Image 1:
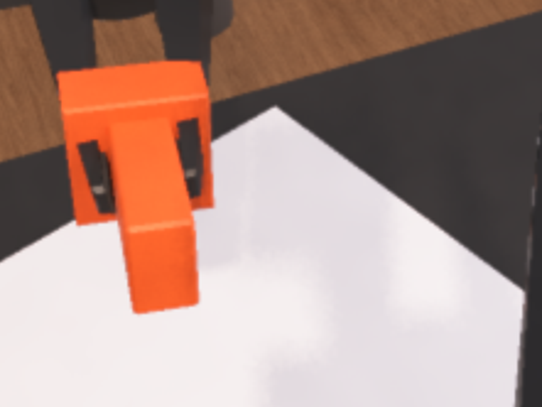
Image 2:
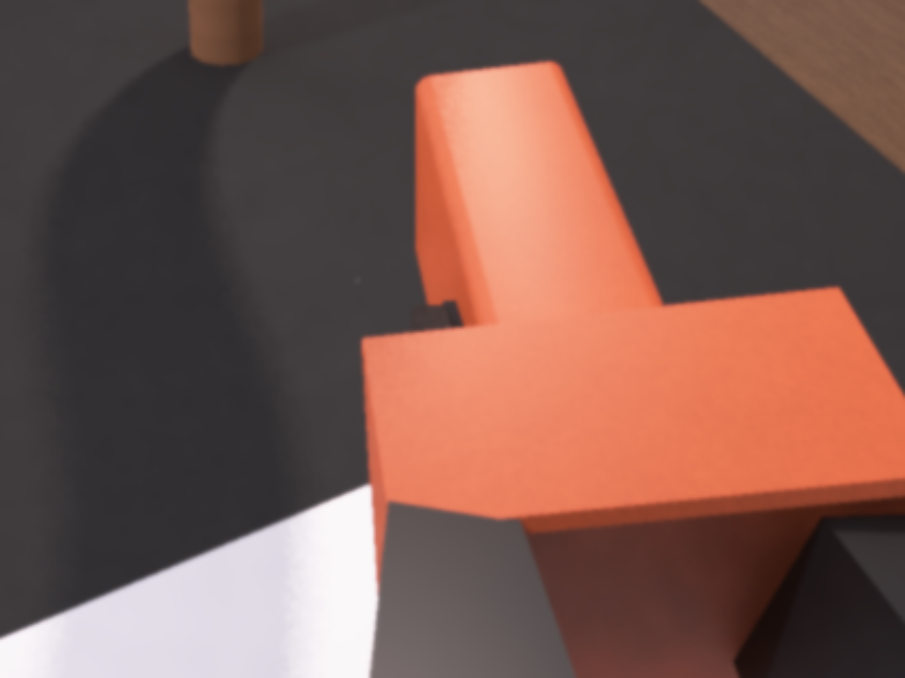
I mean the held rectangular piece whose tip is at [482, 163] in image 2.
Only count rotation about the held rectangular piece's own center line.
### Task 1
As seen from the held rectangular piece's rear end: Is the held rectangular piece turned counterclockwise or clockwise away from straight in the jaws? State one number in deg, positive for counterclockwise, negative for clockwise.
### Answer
6
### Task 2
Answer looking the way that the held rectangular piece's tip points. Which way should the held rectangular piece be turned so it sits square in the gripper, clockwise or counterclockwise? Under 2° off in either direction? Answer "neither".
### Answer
clockwise
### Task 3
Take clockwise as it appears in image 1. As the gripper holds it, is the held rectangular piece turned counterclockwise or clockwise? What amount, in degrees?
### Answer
clockwise, 6°
